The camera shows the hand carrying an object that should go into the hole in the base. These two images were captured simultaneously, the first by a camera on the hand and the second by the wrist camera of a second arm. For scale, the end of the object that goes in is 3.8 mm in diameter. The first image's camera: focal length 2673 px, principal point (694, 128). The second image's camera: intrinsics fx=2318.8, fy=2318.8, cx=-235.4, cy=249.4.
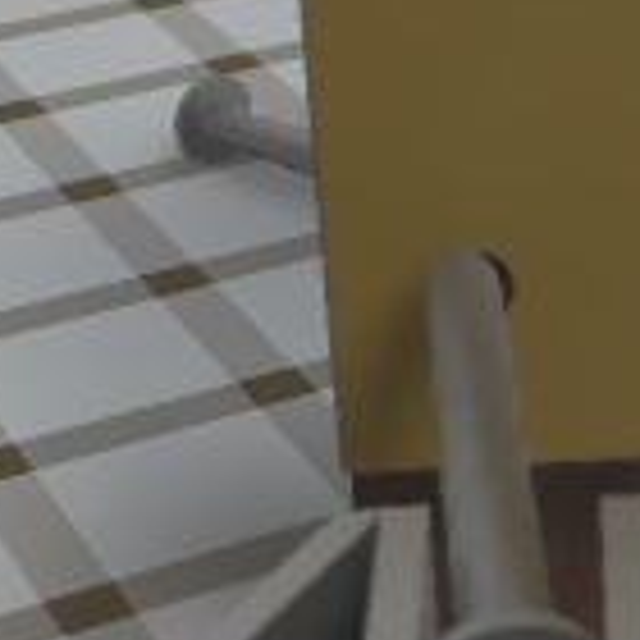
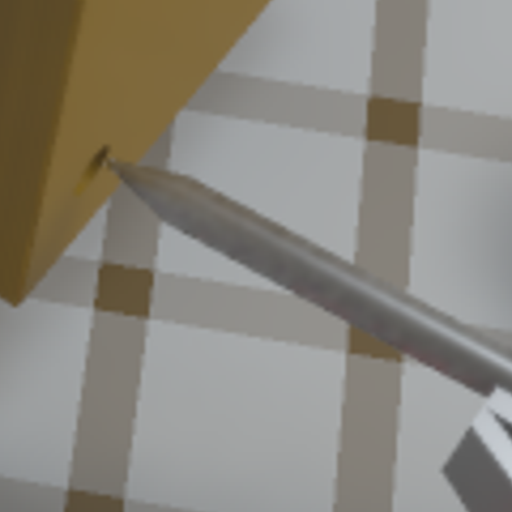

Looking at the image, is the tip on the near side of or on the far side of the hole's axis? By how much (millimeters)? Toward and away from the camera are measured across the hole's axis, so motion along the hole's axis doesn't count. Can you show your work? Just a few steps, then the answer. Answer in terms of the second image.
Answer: The second image: tip at (107, 161), hole at (91, 170)
The first image: tip at (454, 239), hole at (472, 289)
Let g be the gap along the axis, d the offset away from the second image's camera, and s the offset downward in the second image
s ≈ -1.2 mm
In the second image it looks 0.6 mm out along the axis: 0.98 g + 0.2 d = 0.6
In the first image it looks -2.5 mm out along the axis: 0.44 g + 0.73 d + 0.52 s = -2.5
Solving: g = 1.3 mm, d = -3.4 mm
Answer: Near side, 3.4 mm
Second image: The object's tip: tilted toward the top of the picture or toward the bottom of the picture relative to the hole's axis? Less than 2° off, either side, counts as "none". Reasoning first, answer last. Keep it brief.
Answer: Tip at (107, 161)
30 mm back along its center line: (485, 366)
If it were straight, that would be at (469, 393)
The difference has a component of 31.6 px toward the top of the picture
At about 14.6 px/mm, that's 31.6 / 14.6 = 2.2 mm
Its tail end leans asin(2.2 / 30) = 4° that way, so its tip points toward the bottom of the picture
Answer: Down
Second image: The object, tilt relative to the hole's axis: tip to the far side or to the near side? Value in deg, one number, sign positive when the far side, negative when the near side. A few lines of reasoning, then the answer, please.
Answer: If it were straight, the object would be seen about 79° from end-on
It's seen about 81° from end-on
Its tail end leans 81 - 79 = 2° to the far side, so its tip points to the near side
Answer: -2
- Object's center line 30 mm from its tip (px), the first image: (494, 543)
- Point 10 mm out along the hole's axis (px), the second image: (205, 243)
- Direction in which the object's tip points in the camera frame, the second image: [-0.83, -0.48, 0.27]
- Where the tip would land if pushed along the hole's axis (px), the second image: (92, 152)
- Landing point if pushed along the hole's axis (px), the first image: (455, 228)
